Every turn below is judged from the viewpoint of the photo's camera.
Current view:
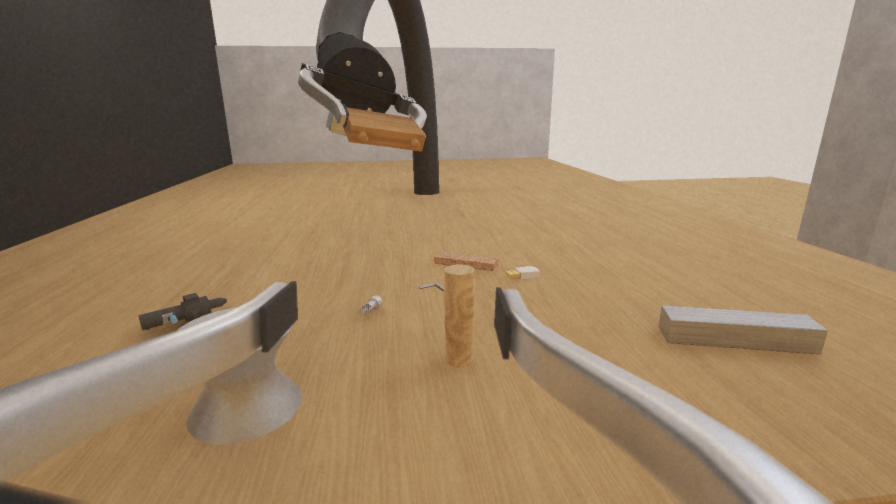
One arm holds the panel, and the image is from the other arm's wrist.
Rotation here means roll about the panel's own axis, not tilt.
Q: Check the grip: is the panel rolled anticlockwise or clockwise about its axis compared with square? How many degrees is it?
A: 7.0° anticlockwise
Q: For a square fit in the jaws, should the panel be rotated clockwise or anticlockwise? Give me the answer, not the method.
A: Clockwise
